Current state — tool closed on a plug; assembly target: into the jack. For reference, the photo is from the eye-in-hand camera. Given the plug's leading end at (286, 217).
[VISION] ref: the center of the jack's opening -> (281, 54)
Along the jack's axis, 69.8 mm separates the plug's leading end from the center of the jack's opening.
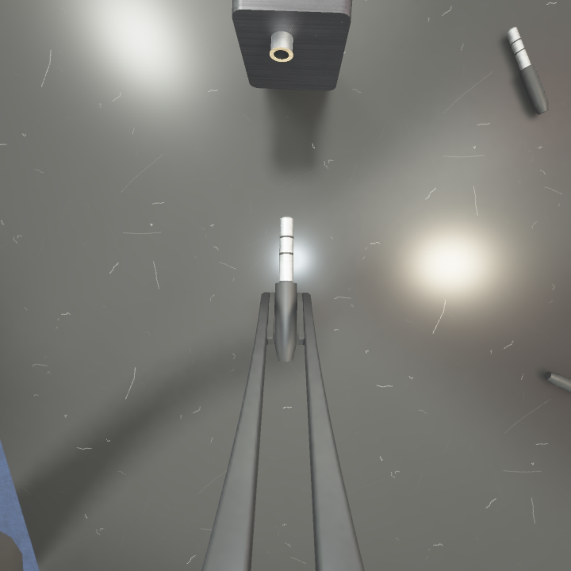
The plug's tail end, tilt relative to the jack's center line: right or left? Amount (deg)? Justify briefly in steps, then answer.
Tip at (286, 217)
50 mm back along its center line: (285, 329)
If it were straight, that would be at (280, 327)
The difference has a component of 4.3 px right
At about 2.24 px/mm, that's 4.3 / 2.24 = 1.9 mm
Its tail end leans asin(1.9 / 50) = 2° that way, so its tip points left
Final answer: right, 2 degrees
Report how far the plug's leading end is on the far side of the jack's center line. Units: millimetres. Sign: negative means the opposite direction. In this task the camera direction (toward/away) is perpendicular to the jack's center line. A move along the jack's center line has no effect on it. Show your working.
Tip at (286, 217), jack at (281, 54)
Gap along the axis ≈ 69.8 mm
Pushed straight in, it lands at (295, 55)
Its miss has a component of 0.5 px closer to the camera
Scale that way ≈ 1.4 px/mm
Offset = 0.5 / 1.4 = 0.4 mm
Final answer: -0.4
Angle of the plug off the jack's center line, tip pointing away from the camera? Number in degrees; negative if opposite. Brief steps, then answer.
If it were straight, the plug would be seen about 83° from end-on
It's seen about 71° from end-on
Its tail end leans 83 - 71 = 12° closer to the camera, so its tip points farther from the camera
Final answer: 12
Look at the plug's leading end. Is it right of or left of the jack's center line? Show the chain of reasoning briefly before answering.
Tip at (286, 217), jack at (281, 54)
Gap along the axis ≈ 69.8 mm
Pushed straight in, it lands at (295, 55)
Its miss has a component of 14.3 px right
Scale that way ≈ 2.3 px/mm
Offset = 14.3 / 2.3 = 6.2 mm
Final answer: right
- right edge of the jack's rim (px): (289, 55)
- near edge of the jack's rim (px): (281, 49)
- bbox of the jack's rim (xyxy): [273, 49, 289, 59]
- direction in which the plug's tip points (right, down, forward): [0.01, -0.99, 0.13]
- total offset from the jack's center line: 6.2 mm
